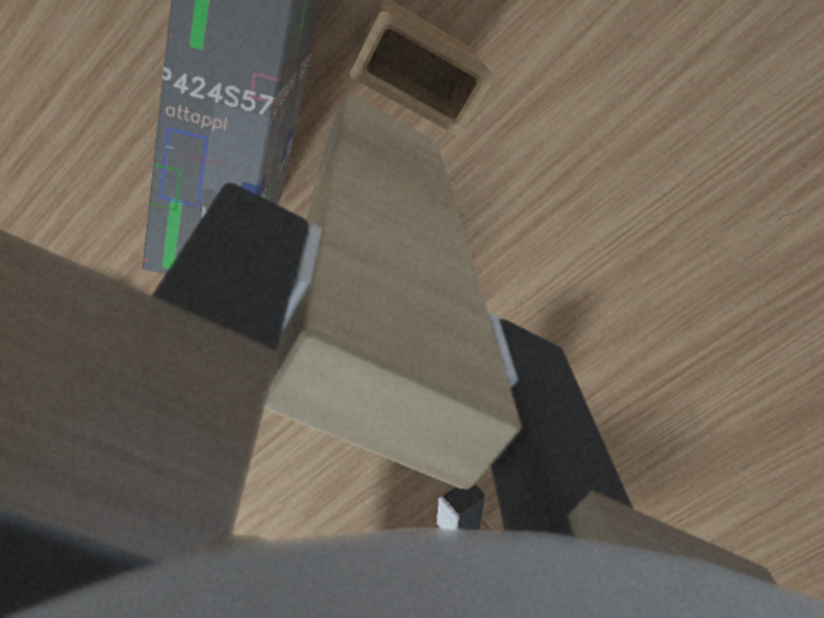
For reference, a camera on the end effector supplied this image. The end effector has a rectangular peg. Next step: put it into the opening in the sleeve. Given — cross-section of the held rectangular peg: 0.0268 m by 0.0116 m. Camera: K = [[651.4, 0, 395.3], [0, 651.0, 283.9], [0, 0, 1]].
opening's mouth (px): (422, 75)
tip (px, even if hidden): (383, 137)
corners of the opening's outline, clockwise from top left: (386, 27), (479, 80), (455, 121), (364, 71)
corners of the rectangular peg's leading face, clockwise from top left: (349, 94), (436, 143), (416, 177), (330, 130)
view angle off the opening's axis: 10°
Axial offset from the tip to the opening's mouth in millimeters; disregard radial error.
Hard to tell when looking along the axis: roughly 0 to 14 mm. A look from the side would settle it.
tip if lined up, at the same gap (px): (423, 80)
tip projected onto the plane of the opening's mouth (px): (384, 130)
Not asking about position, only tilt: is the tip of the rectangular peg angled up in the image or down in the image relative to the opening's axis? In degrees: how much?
1° up
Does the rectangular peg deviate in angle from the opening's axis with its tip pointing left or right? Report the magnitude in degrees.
1° left
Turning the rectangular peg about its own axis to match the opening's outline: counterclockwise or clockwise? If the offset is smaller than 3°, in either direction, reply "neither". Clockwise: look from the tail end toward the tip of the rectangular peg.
neither
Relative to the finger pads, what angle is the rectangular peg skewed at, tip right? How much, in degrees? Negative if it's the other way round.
-1
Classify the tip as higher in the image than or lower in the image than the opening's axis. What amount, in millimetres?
14.1 mm lower
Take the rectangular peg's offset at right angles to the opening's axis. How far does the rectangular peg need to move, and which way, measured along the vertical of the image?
14.1 mm toward the top
